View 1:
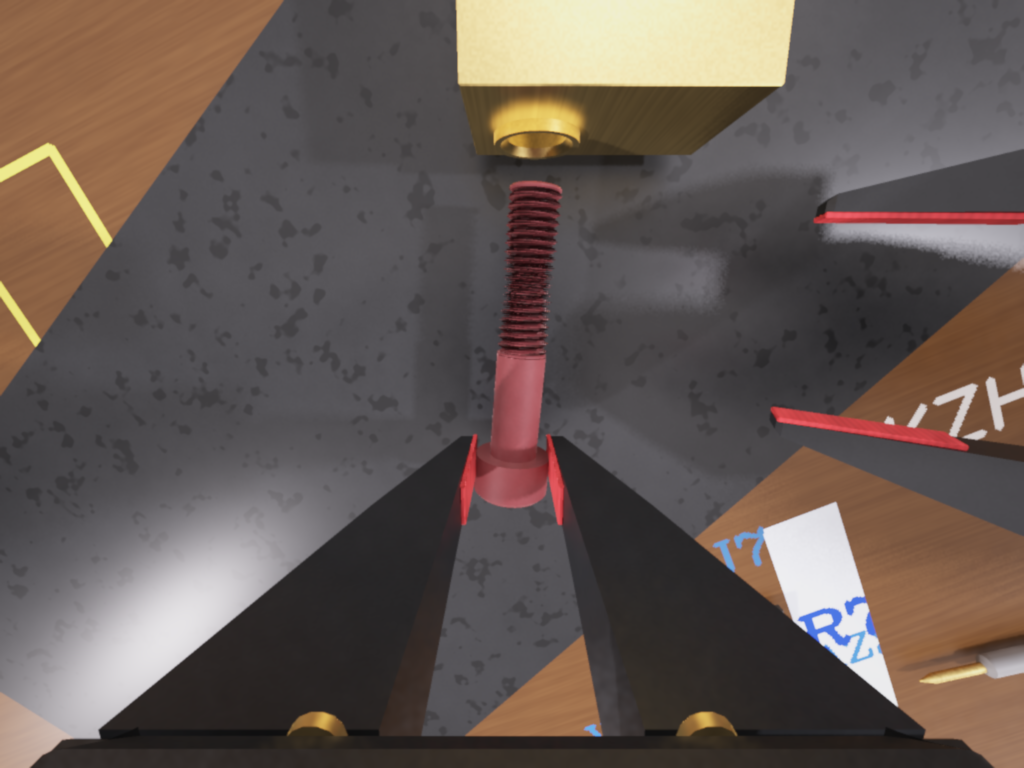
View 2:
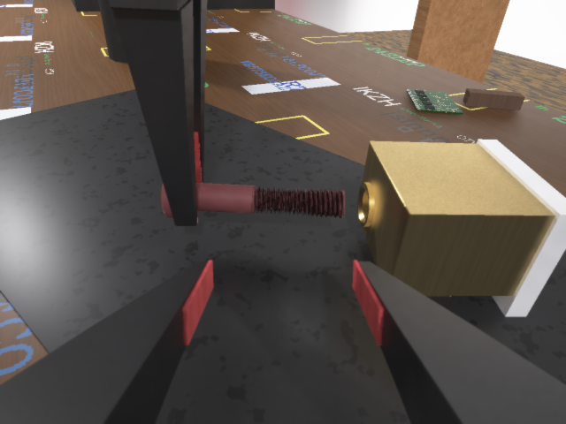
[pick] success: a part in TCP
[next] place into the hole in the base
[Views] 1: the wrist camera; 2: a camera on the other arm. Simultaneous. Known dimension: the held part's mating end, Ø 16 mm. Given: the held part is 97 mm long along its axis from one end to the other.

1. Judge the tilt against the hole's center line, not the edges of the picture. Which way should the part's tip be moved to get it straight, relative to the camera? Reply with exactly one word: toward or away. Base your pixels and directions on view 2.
away
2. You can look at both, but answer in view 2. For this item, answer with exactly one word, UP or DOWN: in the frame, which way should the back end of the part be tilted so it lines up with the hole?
DOWN
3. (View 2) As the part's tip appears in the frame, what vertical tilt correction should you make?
Tip tilted up
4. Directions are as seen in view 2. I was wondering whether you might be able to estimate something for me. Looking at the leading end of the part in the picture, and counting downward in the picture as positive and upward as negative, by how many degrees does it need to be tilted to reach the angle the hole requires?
-2.2°
